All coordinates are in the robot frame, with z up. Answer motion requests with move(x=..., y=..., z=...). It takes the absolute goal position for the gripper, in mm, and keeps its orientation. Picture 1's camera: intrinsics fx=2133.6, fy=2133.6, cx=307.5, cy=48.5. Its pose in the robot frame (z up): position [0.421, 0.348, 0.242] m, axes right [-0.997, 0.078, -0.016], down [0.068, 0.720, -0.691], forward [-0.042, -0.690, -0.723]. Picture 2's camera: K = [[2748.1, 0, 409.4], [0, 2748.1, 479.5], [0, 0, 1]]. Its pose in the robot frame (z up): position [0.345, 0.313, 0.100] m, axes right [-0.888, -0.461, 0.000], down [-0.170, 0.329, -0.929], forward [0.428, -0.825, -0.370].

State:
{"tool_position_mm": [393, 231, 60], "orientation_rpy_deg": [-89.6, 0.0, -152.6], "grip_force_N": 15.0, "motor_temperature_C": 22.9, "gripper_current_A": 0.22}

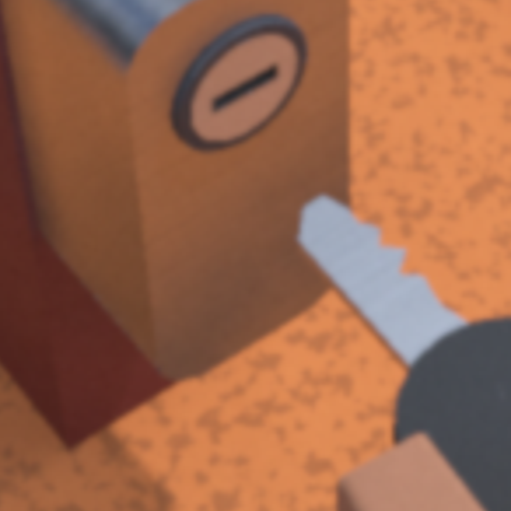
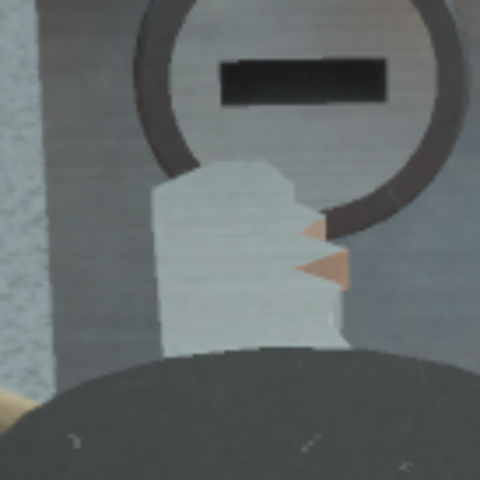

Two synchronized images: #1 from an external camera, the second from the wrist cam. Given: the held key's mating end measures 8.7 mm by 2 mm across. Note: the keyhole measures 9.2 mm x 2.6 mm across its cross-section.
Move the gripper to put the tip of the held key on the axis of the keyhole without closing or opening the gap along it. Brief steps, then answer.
Now at [393, 231, 60]
Move by [-3, -2, 0]
x: 393 - 3 = 390
y: 231 - 2 = 229
z: 60 + 0 = 60
=> move(x=390, y=229, z=60)
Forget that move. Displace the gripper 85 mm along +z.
move(x=393, y=231, z=145)
